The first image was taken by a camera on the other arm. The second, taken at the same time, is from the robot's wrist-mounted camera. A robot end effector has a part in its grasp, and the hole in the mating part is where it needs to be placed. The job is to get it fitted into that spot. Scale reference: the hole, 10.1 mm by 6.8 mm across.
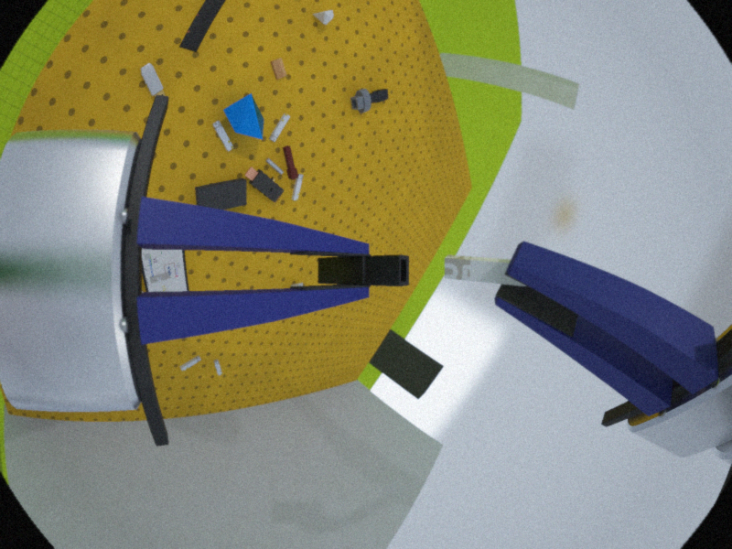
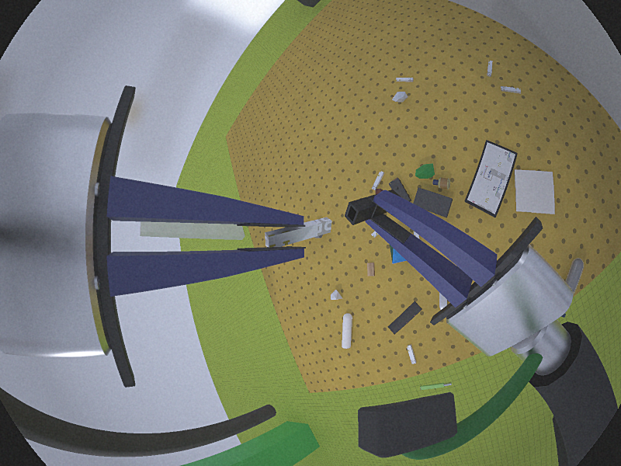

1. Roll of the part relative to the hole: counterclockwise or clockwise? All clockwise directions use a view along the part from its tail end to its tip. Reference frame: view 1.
counterclockwise

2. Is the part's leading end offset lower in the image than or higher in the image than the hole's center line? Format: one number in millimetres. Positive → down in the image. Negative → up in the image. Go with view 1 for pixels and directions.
-1.8

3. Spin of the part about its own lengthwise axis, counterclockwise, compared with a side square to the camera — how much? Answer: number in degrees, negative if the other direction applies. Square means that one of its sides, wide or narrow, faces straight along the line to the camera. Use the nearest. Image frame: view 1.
17

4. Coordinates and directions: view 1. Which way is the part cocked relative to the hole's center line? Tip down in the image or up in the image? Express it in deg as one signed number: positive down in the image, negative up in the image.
-5

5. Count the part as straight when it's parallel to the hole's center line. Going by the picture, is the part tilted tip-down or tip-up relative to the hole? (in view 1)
tip-up

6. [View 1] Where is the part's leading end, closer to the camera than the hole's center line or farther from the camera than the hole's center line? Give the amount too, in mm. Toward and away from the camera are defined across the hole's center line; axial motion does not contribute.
1.3 mm closer

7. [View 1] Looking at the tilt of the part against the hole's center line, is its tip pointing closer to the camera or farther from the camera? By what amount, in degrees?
1° closer

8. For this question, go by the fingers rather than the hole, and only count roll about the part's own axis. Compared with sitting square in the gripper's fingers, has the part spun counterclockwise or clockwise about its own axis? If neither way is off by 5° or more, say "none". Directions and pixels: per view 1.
clockwise
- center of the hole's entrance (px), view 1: (404, 270)
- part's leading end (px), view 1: (446, 266)
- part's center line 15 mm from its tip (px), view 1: (480, 269)
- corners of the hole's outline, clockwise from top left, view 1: (401, 259), (407, 260), (407, 281), (401, 281)
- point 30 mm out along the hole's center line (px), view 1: (467, 270)
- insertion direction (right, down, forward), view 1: [-0.85, 0.00, 0.53]
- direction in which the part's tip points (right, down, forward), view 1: [-0.85, -0.08, 0.52]
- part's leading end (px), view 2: (328, 224)
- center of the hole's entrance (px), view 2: (351, 213)
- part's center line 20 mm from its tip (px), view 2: (303, 231)
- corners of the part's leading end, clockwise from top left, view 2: (326, 217), (331, 220), (330, 232), (325, 228)
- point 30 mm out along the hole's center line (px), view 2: (316, 225)
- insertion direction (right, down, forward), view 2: [0.85, -0.29, 0.44]
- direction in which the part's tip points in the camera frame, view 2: [0.84, -0.23, 0.49]
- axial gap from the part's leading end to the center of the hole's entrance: 20.9 mm
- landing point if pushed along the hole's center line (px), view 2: (351, 216)
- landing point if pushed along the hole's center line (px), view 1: (403, 266)
